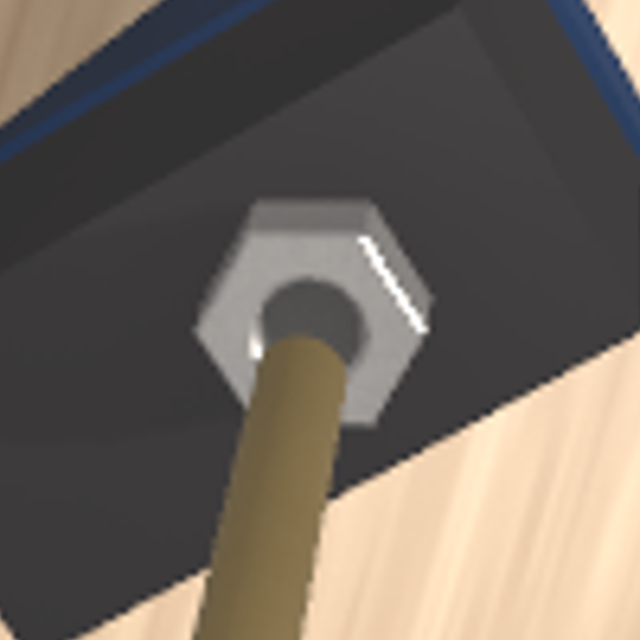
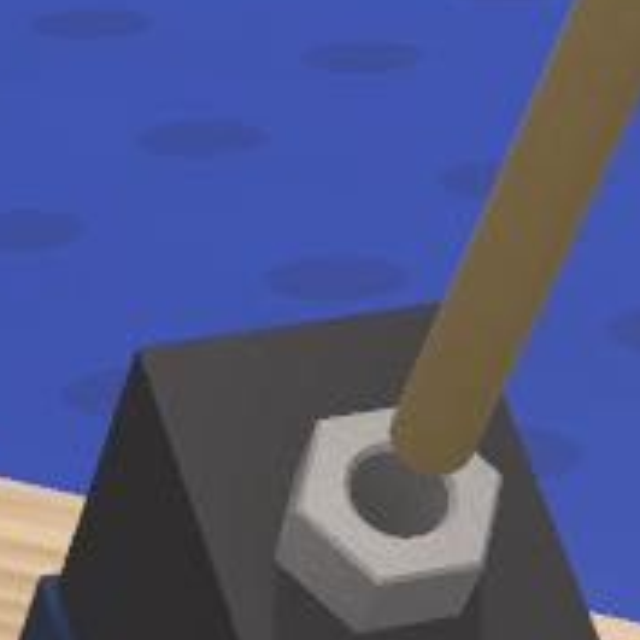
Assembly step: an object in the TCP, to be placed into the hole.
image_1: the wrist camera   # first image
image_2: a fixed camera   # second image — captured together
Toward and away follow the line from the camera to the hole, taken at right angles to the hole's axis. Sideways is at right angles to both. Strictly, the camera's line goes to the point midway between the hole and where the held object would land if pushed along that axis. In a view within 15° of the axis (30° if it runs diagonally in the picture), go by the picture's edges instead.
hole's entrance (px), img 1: (309, 333)
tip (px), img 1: (301, 379)
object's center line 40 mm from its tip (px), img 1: (252, 612)
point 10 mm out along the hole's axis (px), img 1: (299, 383)
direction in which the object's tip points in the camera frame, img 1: [0.01, -0.52, 0.85]
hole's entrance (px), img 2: (401, 490)
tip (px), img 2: (432, 437)
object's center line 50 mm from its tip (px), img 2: (610, 42)
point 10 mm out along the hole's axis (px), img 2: (431, 422)
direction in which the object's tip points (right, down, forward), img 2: [-0.23, 0.55, 0.80]
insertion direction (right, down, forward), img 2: [-0.23, 0.55, 0.80]
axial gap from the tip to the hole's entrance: 8 mm
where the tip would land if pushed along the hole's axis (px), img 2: (407, 492)
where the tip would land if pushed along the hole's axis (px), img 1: (310, 340)
